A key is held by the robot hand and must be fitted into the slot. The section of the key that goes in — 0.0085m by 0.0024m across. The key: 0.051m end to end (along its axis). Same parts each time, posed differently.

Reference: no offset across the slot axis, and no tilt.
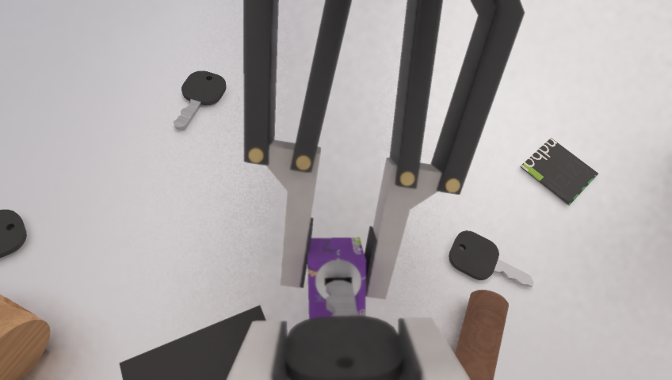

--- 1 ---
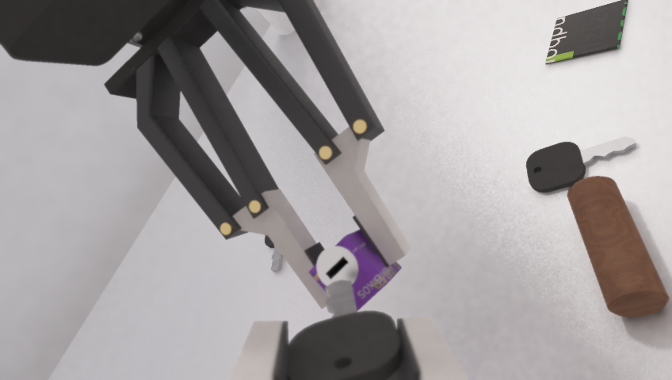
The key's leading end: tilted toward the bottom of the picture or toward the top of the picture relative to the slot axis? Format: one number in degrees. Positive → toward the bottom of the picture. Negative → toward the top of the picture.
-9.4
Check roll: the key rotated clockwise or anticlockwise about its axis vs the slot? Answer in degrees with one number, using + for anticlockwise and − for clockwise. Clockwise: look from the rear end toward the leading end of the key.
-32.2
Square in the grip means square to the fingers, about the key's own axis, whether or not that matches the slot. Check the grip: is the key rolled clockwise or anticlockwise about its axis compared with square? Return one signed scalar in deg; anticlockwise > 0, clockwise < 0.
13.4
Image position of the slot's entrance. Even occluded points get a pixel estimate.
(337, 267)
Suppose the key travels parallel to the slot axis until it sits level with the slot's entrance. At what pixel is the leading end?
(345, 279)
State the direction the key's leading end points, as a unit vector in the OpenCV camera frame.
[-0.02, -0.20, 0.98]

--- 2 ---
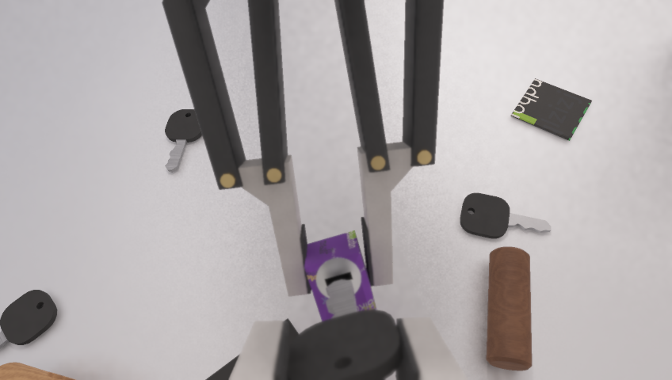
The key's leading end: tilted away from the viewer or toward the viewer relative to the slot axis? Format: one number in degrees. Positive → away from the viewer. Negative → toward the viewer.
0.0
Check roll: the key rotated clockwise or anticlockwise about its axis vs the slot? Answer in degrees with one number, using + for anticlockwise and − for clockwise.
0.0
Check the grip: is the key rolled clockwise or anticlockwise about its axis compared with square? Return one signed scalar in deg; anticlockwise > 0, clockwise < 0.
15.6
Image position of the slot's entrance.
(338, 279)
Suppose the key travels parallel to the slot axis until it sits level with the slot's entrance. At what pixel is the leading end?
(338, 279)
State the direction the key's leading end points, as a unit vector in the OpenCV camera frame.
[-0.02, -0.20, 0.98]

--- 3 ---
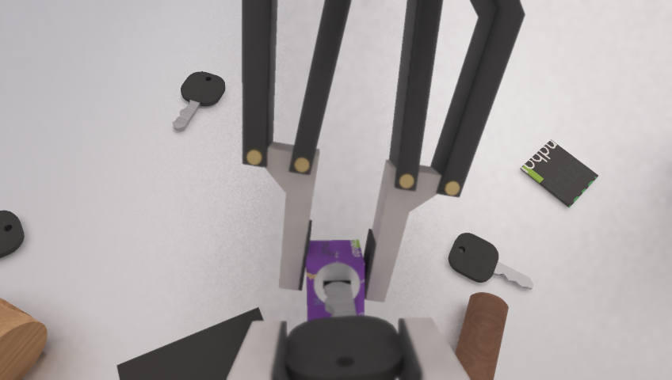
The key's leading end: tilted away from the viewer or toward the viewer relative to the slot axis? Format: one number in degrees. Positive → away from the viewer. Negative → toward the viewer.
0.7
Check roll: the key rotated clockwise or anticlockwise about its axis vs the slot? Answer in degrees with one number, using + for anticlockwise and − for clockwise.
2.4
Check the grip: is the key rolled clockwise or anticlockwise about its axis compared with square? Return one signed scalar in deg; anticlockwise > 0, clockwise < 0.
2.3
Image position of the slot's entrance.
(336, 284)
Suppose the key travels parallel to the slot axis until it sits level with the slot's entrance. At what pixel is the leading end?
(336, 284)
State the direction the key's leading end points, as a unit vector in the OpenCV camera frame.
[-0.04, -0.18, 0.98]

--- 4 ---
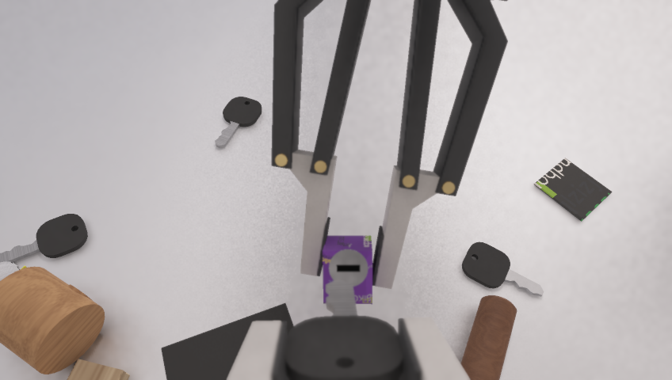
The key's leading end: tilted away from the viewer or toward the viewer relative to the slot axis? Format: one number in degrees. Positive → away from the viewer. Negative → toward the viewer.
-3.2
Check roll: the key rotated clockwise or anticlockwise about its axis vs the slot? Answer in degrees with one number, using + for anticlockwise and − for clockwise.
0.0
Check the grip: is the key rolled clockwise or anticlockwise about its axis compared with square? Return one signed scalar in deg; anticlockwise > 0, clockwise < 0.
0.0
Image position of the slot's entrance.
(348, 268)
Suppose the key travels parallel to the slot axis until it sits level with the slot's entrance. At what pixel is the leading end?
(342, 260)
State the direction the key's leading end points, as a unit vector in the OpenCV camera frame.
[-0.02, -0.20, 0.98]

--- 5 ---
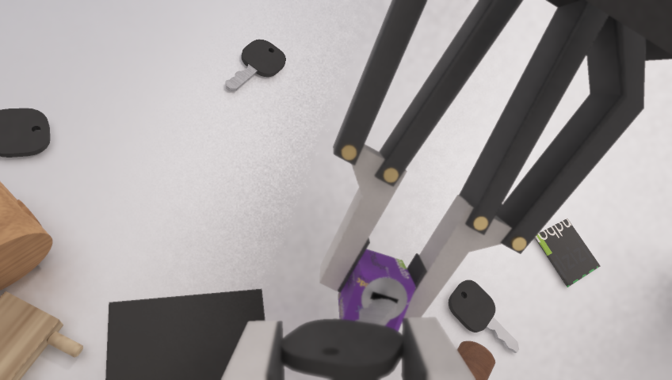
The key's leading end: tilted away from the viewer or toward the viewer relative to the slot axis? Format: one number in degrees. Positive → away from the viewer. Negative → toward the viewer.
15.9
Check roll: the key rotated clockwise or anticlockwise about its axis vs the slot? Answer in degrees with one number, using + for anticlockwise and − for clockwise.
19.3
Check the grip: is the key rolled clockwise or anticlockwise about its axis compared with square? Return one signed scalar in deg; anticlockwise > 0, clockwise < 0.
-2.0
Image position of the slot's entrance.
(384, 299)
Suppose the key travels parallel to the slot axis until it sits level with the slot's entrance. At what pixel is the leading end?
(384, 299)
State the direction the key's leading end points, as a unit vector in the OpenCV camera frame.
[0.37, -0.03, 0.93]
